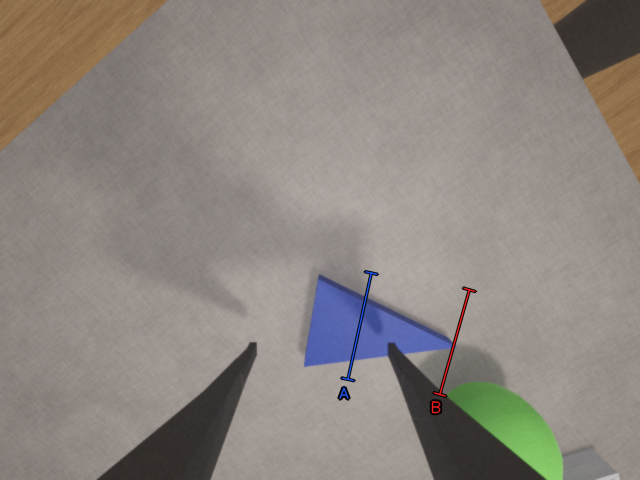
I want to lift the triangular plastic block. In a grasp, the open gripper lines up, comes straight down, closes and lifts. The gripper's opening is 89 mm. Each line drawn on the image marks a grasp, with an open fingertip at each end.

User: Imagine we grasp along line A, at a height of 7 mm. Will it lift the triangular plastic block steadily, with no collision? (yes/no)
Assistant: yes
